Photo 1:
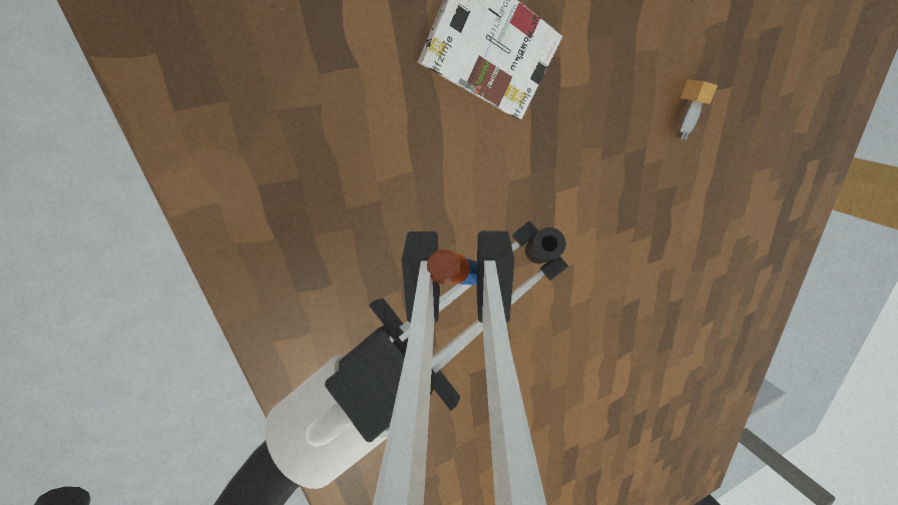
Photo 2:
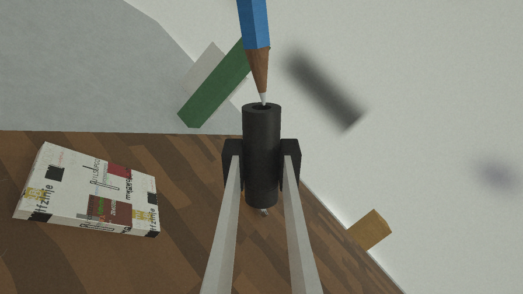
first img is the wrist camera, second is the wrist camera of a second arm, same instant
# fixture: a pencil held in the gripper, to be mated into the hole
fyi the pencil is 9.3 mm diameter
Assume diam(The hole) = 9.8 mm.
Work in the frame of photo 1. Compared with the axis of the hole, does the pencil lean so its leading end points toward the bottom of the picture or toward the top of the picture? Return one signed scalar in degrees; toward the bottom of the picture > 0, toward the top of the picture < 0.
1
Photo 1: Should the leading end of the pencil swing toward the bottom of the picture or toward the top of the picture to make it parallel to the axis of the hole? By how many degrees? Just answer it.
up, 1 degree
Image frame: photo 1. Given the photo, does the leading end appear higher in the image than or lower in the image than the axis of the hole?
lower
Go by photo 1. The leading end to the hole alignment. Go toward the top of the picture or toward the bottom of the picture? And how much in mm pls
up, 22.0 mm
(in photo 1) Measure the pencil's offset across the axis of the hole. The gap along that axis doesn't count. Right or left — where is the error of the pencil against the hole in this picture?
Left
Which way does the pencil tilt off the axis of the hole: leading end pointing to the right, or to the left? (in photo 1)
right
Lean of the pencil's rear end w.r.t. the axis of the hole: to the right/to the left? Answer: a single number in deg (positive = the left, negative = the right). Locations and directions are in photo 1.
10
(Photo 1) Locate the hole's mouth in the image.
[549, 243]
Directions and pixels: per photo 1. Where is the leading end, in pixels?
[508, 279]
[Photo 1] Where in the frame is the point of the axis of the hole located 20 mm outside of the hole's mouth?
[554, 240]
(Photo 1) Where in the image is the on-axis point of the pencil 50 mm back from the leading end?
[495, 276]
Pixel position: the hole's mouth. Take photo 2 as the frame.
[261, 107]
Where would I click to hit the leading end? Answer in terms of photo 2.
[264, 104]
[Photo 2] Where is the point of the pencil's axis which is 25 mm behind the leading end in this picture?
[254, 27]
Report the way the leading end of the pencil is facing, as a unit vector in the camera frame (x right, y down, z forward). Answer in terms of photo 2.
[0.12, 0.84, 0.53]
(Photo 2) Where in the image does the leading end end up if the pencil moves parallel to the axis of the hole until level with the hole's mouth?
[263, 132]
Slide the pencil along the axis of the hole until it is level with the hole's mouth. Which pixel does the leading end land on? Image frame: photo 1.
[507, 279]
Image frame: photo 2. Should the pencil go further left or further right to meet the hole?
left
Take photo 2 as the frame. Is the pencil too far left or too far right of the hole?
right
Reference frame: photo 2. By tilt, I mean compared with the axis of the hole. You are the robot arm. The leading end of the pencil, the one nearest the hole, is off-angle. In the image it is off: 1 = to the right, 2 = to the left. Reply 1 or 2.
1
